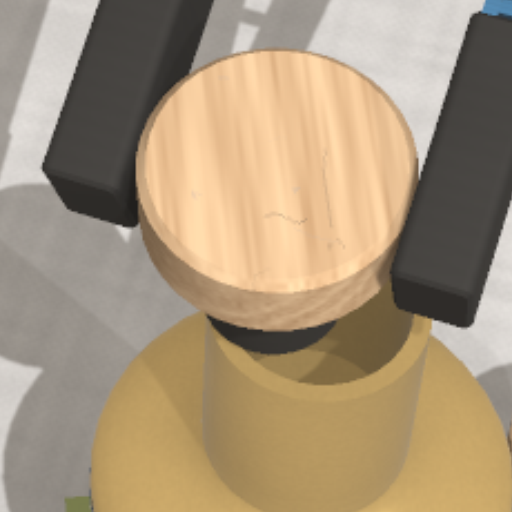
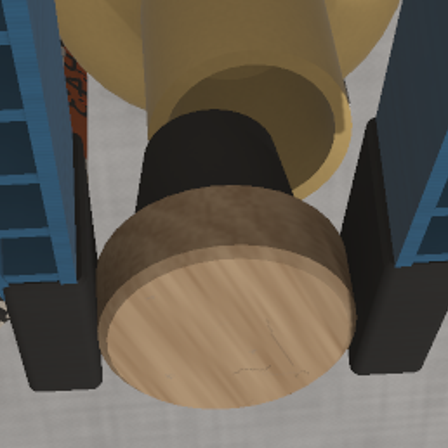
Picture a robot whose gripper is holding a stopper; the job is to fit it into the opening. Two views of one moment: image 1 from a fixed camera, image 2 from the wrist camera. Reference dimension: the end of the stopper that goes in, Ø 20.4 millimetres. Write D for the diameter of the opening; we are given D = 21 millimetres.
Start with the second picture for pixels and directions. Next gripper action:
Tilt the stopper's back end 6° toward the viewer, pivoting on its leading end. Move the stopper 5.3 mm to the right and 0.8 mm toward the viewer. Then slide it straight in.
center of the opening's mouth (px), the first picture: [319, 303]
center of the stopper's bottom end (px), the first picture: [272, 288]
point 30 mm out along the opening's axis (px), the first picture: [337, 146]
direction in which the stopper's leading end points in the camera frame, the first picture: [0.08, 0.49, 0.87]
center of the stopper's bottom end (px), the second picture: [209, 159]
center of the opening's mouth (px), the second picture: [250, 136]
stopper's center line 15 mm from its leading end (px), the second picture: [218, 249]
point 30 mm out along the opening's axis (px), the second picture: [274, 305]
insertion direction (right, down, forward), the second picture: [-0.05, -0.72, 0.70]
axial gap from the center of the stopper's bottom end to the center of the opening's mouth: 2.4 mm
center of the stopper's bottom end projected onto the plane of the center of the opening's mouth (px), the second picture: [208, 147]
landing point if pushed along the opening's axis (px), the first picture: [271, 299]
